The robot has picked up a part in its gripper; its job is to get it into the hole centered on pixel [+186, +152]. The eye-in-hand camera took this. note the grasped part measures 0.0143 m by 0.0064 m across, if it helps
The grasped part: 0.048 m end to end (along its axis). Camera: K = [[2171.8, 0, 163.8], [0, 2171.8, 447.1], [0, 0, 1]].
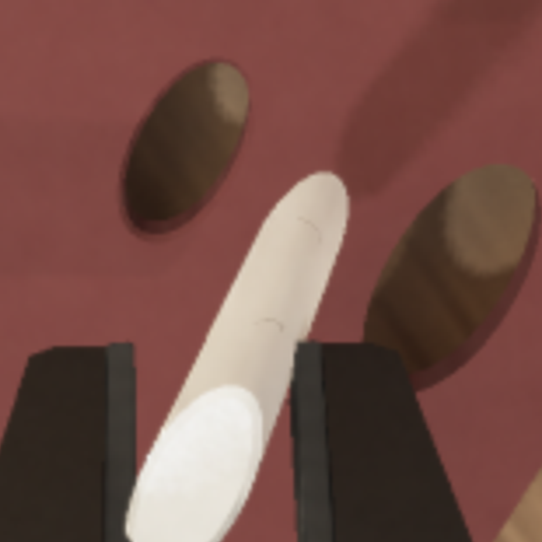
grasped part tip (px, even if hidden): (295, 249)
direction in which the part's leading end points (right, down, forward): [0.18, -0.38, 0.91]
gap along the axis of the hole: 12 mm
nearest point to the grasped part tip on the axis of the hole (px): (185, 196)
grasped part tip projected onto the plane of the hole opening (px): (289, 202)
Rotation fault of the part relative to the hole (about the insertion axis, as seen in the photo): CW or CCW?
CCW
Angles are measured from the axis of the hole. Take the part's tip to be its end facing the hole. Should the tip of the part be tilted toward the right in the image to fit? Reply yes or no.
no
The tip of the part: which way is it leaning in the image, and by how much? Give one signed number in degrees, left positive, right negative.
-10°
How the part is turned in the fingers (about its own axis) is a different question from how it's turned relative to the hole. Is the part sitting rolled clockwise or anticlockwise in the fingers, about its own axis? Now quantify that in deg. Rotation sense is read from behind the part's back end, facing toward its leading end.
26 degrees clockwise
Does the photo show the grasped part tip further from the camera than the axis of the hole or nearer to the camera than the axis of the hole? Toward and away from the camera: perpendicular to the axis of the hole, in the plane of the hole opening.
further
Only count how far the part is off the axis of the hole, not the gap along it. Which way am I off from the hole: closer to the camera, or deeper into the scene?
Deeper into the scene.
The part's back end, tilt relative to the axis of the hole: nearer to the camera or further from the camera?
nearer
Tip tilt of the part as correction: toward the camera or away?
As correction, the tip should be tilted 3° toward the camera.
